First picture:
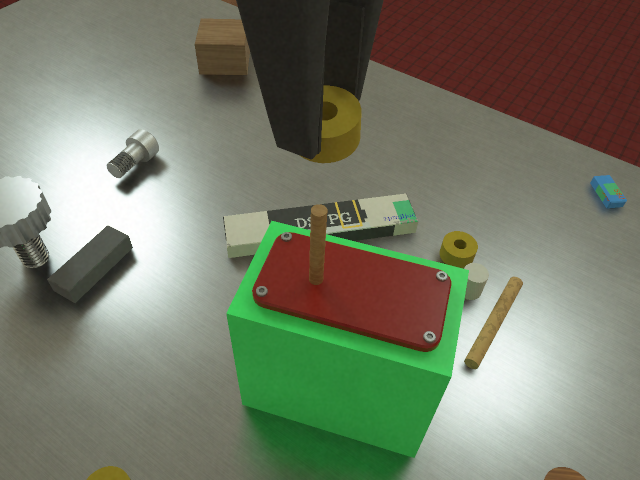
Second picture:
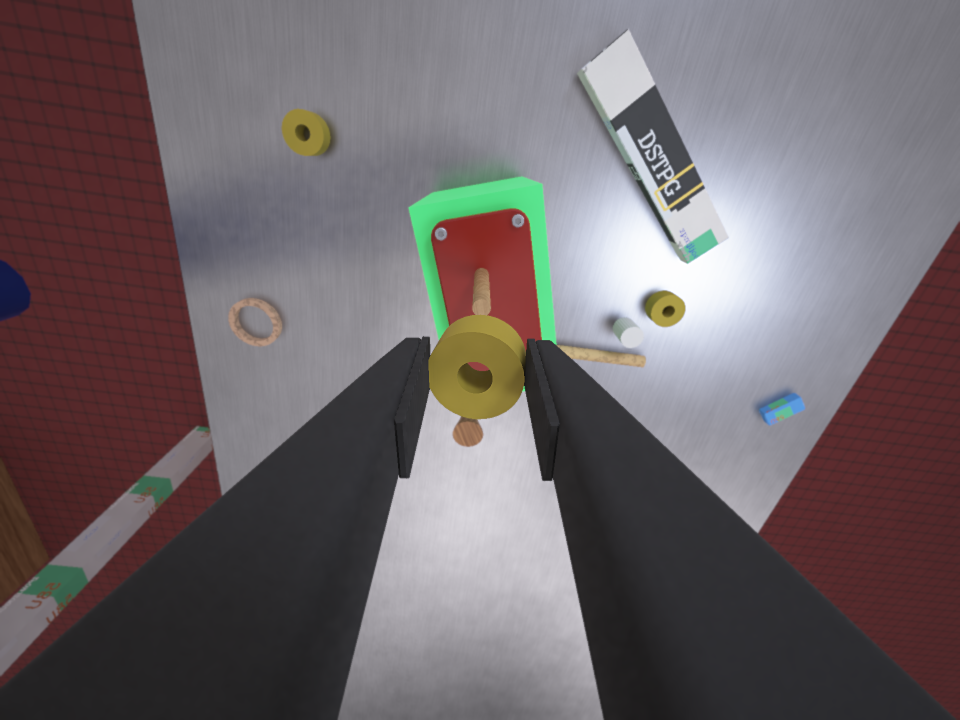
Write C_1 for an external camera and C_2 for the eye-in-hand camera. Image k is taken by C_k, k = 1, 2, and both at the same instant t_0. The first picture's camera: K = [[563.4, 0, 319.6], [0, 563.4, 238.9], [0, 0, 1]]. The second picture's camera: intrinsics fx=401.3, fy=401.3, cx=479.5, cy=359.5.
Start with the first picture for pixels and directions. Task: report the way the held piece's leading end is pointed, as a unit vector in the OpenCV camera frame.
[0.03, 0.55, 0.83]
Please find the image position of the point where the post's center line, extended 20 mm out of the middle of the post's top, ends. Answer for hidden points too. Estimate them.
(320, 175)
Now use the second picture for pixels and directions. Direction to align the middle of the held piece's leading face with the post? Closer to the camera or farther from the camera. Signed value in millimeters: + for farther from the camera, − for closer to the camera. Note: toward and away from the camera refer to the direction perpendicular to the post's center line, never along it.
-1.1
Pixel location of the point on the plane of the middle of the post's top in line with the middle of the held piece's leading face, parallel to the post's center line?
(481, 310)
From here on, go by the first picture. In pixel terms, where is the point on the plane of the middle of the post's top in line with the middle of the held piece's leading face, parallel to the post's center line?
(321, 211)
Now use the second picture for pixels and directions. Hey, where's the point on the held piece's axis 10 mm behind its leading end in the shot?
(476, 372)
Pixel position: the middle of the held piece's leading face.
(481, 356)
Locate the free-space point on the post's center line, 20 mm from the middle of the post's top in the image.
(481, 327)
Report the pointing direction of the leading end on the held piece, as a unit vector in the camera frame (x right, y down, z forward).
[0.14, -0.44, 0.89]
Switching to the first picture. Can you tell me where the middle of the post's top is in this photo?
(319, 210)
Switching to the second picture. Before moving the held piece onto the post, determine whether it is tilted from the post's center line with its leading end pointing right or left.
right
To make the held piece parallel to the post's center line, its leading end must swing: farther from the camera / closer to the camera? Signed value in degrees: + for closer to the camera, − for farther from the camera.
0.2
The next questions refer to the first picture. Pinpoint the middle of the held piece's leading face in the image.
(325, 137)
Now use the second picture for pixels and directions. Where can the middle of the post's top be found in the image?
(481, 308)
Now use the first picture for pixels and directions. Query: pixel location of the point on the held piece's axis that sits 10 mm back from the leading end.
(324, 117)
